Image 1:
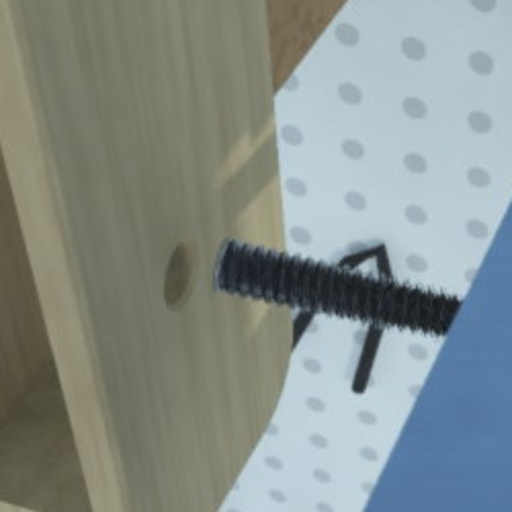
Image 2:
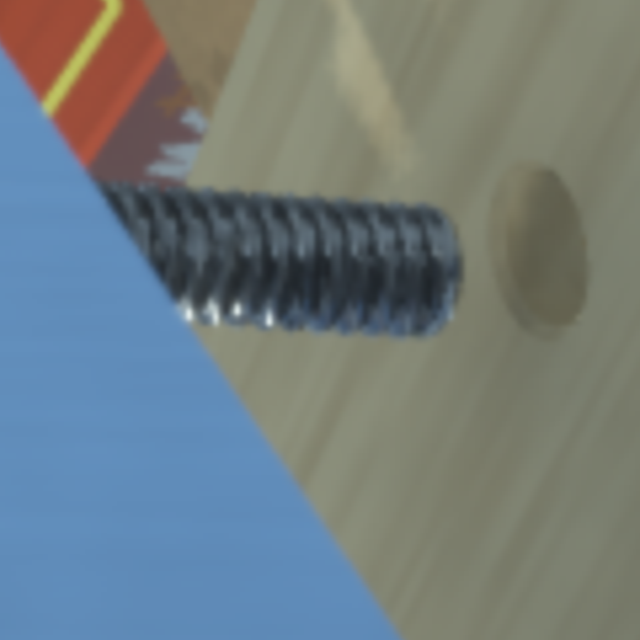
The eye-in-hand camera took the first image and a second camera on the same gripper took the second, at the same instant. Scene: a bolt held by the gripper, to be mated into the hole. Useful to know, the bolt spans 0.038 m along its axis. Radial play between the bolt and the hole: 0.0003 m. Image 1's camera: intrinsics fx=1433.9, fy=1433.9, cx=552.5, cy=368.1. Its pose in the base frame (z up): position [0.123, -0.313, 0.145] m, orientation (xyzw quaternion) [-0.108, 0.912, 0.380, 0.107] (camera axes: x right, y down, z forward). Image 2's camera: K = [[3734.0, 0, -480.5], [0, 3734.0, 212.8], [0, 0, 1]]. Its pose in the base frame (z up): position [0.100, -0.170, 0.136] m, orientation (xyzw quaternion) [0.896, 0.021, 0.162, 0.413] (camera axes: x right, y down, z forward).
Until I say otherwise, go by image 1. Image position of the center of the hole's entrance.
(182, 274)
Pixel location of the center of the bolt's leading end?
(220, 264)
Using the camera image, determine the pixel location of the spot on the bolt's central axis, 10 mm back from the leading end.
(364, 297)
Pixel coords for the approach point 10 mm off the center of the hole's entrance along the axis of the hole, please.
(318, 309)
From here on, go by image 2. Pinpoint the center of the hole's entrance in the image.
(537, 250)
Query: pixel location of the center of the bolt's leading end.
(431, 272)
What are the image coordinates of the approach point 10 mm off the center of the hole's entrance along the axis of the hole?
(219, 297)
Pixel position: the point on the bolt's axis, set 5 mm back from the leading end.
(272, 261)
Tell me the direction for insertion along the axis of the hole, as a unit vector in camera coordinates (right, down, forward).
[0.95, -0.13, 0.27]
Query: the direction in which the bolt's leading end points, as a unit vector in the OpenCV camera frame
[0.96, 0.07, 0.27]
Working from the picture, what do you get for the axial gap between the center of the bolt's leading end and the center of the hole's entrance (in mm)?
3
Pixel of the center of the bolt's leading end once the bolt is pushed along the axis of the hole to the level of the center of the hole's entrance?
(513, 260)
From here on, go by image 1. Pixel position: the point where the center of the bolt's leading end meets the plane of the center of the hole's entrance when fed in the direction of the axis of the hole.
(184, 255)
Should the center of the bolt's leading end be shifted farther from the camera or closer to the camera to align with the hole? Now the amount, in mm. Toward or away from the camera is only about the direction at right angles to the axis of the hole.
0 mm
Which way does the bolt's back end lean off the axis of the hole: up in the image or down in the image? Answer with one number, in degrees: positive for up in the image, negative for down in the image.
+1
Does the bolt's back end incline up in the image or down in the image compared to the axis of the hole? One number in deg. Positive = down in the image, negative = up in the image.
-1
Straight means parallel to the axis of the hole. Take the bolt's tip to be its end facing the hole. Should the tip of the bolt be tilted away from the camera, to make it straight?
Yes
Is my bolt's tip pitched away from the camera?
No.
